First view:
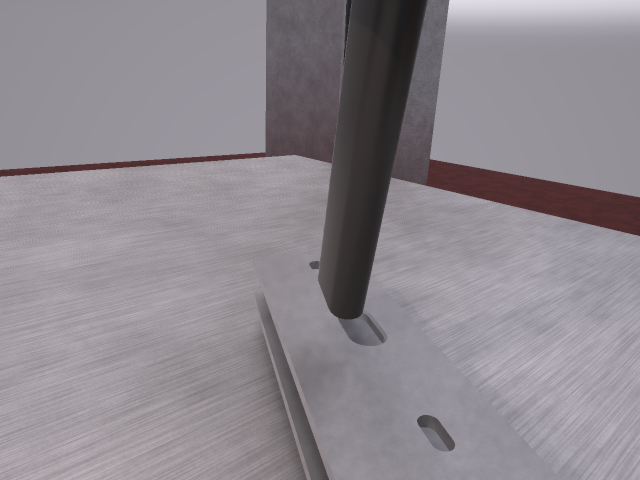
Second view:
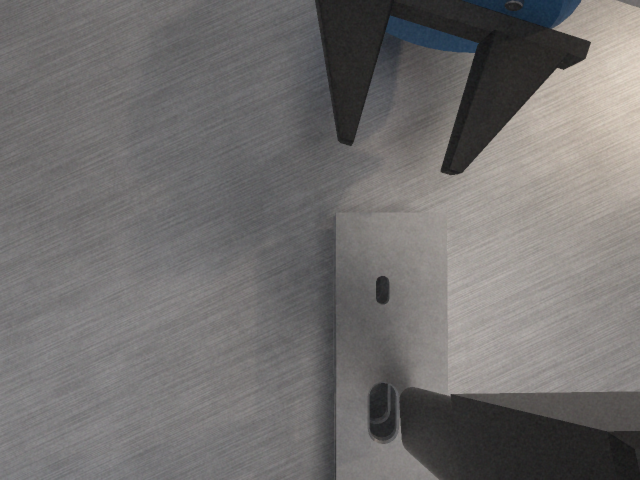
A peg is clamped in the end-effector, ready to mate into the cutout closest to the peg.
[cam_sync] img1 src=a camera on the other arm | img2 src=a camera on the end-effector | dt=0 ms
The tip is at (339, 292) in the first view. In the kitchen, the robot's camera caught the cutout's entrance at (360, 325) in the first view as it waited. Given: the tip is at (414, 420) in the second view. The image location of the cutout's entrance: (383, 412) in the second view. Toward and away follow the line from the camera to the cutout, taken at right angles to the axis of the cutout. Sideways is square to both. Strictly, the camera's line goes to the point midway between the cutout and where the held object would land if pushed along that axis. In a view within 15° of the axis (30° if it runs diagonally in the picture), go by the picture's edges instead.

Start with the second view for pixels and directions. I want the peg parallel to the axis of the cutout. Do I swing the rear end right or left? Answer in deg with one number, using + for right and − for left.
-8

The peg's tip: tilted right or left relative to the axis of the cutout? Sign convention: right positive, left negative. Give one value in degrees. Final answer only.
-8

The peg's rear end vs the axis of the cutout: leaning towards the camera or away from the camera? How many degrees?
14° towards

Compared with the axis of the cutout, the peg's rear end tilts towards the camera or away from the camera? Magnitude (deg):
14° towards

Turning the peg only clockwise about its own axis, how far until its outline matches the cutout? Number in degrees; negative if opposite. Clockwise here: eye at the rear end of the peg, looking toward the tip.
0
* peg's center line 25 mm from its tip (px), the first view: (352, 217)
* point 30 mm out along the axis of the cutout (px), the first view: (368, 230)
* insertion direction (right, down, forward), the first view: [-0.05, 0.94, 0.32]
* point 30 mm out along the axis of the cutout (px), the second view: (401, 456)
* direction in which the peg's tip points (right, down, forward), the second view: [-0.04, 0.29, 0.96]
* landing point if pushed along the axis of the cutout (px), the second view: (405, 404)
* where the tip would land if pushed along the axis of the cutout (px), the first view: (337, 333)
